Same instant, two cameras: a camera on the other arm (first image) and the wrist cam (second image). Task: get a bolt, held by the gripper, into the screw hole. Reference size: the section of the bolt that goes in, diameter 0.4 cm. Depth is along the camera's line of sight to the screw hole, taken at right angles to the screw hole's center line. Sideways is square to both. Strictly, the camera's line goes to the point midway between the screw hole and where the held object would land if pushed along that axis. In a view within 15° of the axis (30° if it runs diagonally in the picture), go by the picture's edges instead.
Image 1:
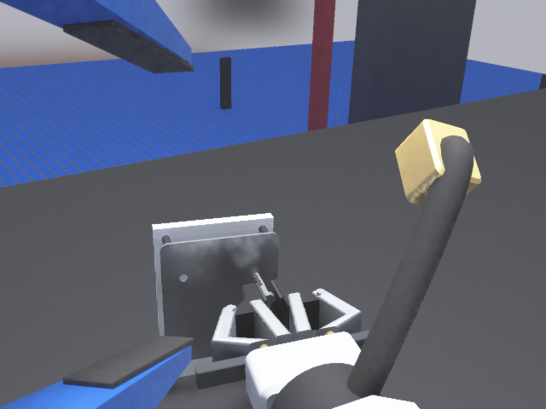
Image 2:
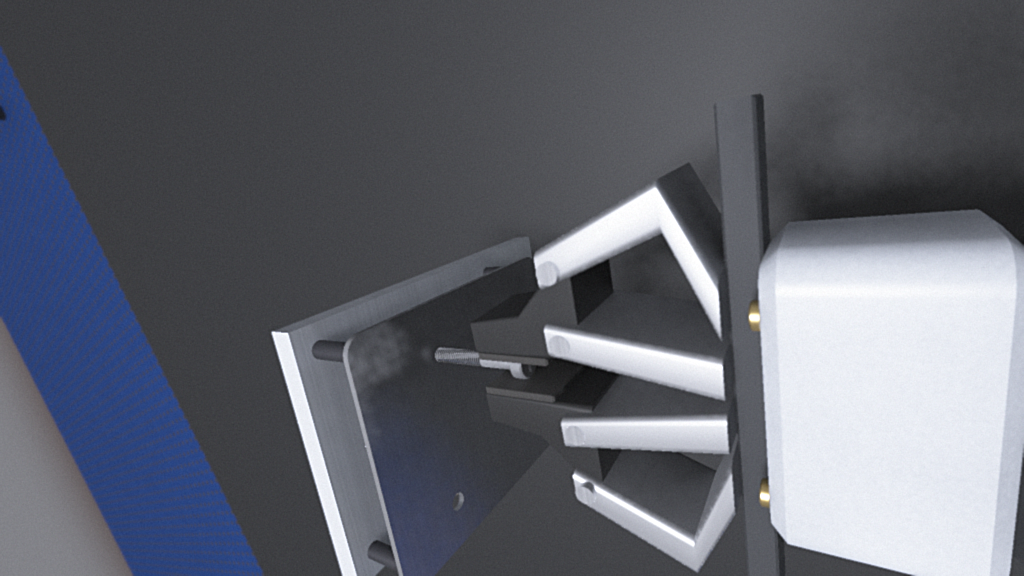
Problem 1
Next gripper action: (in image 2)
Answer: Move the bolt 37 mm down in the image and 24 mm away from the camera. Then guide it straight in.
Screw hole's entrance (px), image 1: [183, 278]
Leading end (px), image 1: [256, 275]
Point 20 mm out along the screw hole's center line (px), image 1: [188, 296]
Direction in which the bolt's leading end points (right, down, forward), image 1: [-0.28, -0.39, 0.87]
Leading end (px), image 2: [439, 354]
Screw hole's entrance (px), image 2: [458, 501]
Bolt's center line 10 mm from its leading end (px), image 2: [468, 357]
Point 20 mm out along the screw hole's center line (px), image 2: [516, 519]
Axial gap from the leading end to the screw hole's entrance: 1 mm
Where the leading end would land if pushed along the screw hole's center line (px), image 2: [435, 354]
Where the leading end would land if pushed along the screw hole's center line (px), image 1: [255, 274]
